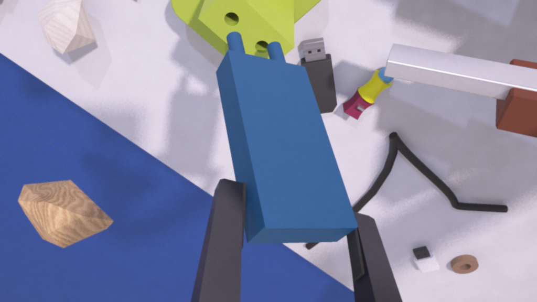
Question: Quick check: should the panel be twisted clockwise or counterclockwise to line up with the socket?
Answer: clockwise
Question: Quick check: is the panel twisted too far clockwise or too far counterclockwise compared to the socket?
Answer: counterclockwise
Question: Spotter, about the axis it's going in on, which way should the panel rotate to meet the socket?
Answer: Clockwise
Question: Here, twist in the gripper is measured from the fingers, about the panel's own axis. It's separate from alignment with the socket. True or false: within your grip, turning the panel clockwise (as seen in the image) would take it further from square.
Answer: True
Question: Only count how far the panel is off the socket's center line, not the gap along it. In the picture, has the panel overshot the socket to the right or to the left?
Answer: It has overshot to the right.
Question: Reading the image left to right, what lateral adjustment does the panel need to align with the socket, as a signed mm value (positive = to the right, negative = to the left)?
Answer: -2.9 mm
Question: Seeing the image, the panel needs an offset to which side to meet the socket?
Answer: The left
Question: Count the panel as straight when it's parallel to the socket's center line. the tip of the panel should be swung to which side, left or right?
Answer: right
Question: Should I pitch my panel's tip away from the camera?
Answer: Yes.
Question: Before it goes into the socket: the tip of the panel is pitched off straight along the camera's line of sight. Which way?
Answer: Toward the lens
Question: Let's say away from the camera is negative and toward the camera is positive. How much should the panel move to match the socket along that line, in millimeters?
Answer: -4.0 mm
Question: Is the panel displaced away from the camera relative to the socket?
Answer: No
